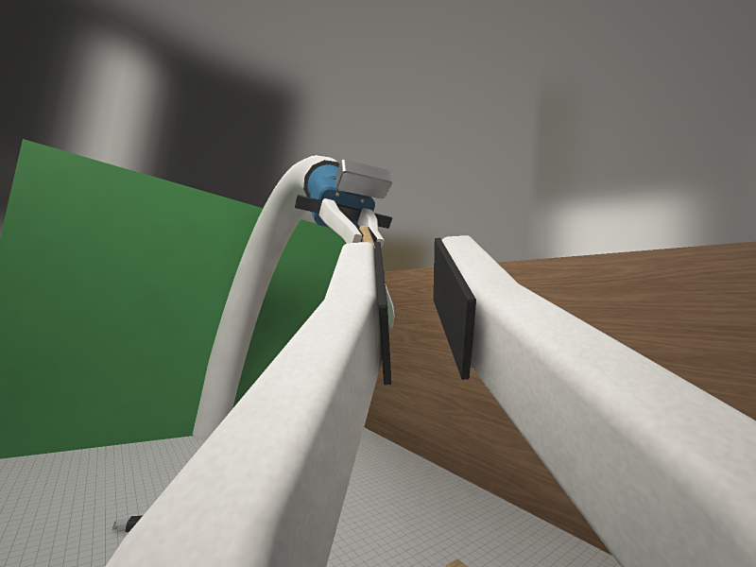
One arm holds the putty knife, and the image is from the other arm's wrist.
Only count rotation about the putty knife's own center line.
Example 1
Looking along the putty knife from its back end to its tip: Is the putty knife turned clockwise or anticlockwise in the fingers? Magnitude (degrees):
clockwise, 15°
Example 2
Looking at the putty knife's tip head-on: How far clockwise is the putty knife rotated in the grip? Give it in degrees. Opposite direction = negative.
-15
